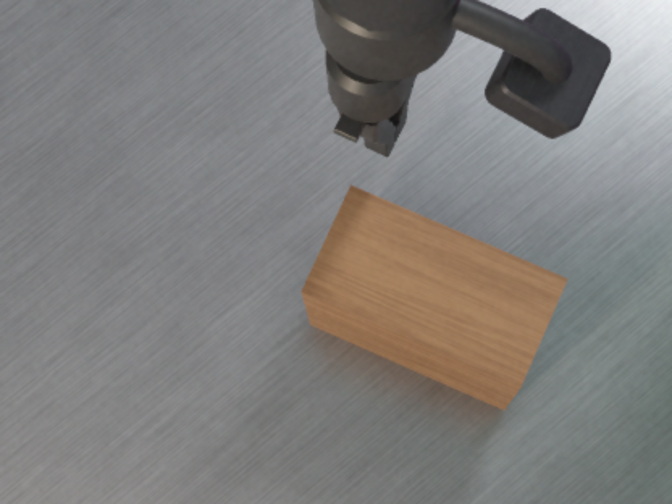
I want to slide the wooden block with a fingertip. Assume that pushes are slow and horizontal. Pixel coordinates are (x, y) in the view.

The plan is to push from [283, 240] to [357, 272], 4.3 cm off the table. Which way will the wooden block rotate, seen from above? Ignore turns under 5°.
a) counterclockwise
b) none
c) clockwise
b
